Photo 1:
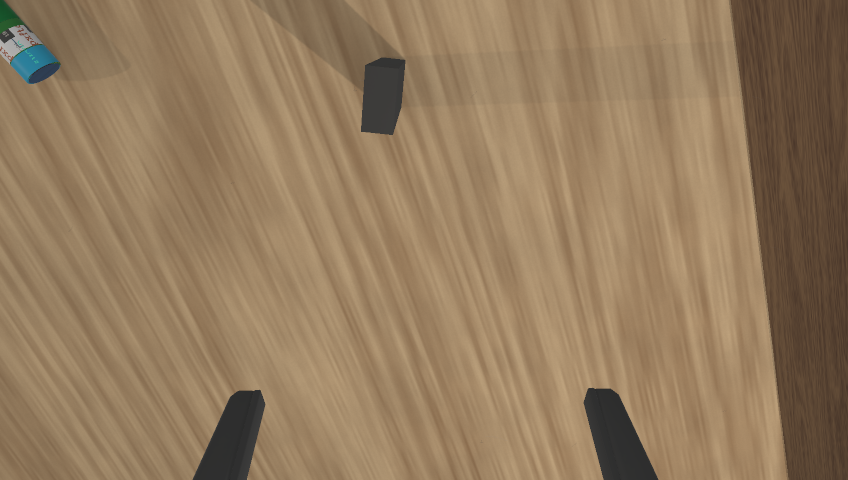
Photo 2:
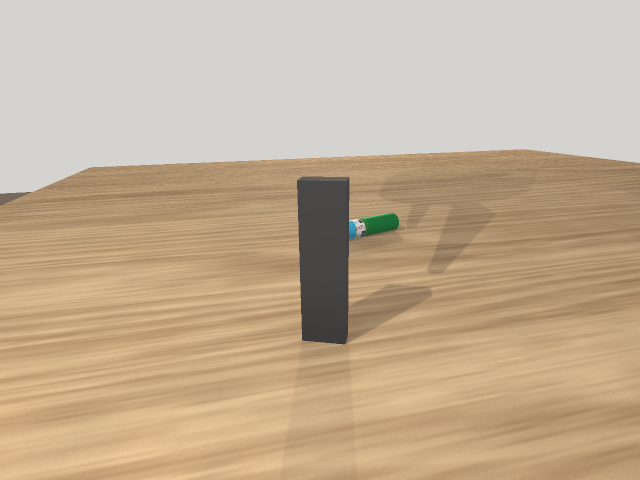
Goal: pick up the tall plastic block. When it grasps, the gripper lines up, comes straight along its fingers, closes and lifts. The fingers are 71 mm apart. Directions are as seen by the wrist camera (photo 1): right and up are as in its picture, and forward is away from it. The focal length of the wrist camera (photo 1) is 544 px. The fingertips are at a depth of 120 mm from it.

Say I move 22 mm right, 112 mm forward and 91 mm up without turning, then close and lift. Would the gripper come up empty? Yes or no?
Yes

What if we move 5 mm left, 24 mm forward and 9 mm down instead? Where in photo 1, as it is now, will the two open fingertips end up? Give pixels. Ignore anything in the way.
[270, 403] and [538, 401]

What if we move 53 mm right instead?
[504, 396] and [826, 394]

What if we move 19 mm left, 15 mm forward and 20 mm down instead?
[205, 457] and [490, 456]
